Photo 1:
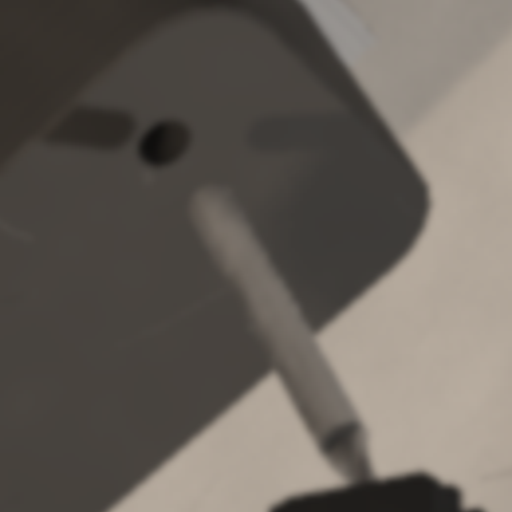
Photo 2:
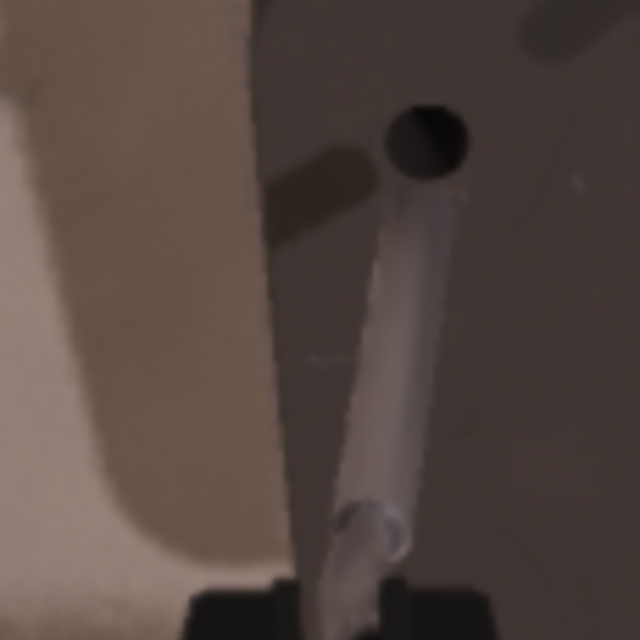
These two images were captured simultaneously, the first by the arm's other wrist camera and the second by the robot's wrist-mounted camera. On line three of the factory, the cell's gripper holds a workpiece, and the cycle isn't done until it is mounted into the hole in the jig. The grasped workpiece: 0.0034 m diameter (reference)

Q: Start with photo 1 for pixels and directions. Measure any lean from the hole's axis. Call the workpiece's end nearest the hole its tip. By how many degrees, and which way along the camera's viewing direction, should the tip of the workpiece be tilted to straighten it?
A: 5° toward the camera

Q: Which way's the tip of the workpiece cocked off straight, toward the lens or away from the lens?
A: Away

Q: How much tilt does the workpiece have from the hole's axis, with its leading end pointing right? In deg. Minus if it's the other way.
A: +1

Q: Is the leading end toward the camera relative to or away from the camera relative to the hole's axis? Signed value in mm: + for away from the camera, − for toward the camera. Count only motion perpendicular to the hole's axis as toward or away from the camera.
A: -0.7

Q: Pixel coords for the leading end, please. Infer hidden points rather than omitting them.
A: x=209, y=201

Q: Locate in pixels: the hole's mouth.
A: x=164, y=143

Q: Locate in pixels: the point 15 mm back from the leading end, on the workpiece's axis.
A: x=284, y=335

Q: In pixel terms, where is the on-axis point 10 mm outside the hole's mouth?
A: x=217, y=232

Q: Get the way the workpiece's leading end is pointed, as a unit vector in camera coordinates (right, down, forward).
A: [-0.39, -0.74, 0.55]

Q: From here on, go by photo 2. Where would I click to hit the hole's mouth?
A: x=427, y=142

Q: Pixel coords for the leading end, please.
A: x=419, y=210

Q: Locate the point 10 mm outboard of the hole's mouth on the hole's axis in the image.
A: x=432, y=249

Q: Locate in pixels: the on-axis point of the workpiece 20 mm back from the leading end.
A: x=383, y=452

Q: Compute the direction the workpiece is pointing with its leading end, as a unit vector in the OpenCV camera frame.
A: [0.10, -0.68, 0.73]

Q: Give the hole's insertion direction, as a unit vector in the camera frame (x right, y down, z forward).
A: [0.00, -0.68, 0.73]

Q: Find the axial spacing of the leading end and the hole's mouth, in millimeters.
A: 7.7

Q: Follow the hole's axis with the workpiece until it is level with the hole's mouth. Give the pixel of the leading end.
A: x=416, y=129

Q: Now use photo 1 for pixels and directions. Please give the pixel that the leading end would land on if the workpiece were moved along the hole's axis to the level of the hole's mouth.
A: x=168, y=133

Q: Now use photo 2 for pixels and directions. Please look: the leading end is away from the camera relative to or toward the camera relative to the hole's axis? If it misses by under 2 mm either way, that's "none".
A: none

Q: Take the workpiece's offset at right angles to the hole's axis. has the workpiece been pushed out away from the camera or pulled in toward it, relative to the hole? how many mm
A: pulled in toward the camera, 0.8 mm
